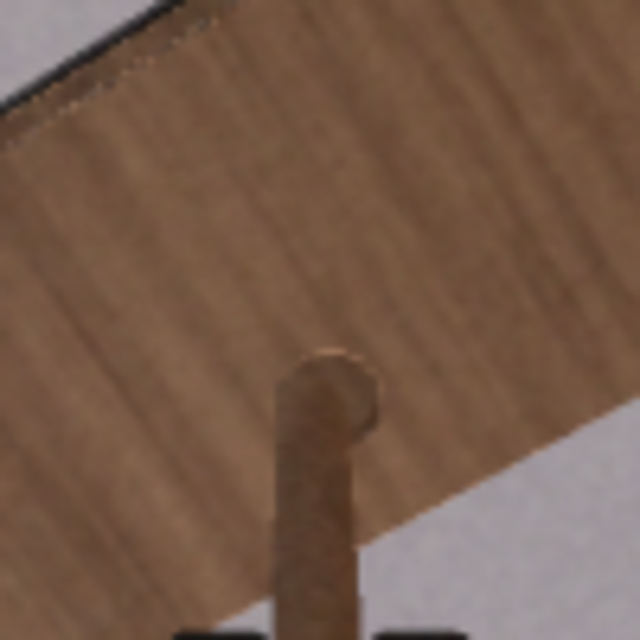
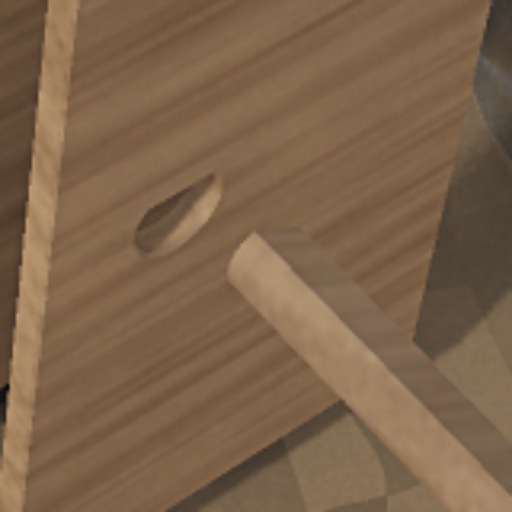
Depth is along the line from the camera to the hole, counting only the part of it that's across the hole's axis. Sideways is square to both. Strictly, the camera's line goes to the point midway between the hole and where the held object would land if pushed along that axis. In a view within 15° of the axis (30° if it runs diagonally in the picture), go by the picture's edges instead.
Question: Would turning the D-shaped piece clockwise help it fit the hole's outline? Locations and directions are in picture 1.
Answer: No.
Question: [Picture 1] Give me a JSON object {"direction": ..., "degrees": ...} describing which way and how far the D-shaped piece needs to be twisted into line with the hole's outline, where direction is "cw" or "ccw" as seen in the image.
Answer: {"direction": "ccw", "degrees": 31}
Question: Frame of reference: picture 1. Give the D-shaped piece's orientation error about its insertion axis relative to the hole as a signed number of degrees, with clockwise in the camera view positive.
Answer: 31°
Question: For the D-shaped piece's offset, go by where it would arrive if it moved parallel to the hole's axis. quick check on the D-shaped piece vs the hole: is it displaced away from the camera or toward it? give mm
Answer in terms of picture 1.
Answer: toward the camera, 2 mm
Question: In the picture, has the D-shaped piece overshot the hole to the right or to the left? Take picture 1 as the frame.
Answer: It has overshot to the left.
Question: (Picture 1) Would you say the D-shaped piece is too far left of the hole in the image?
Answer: Yes
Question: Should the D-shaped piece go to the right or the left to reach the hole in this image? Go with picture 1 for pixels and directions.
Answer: The right
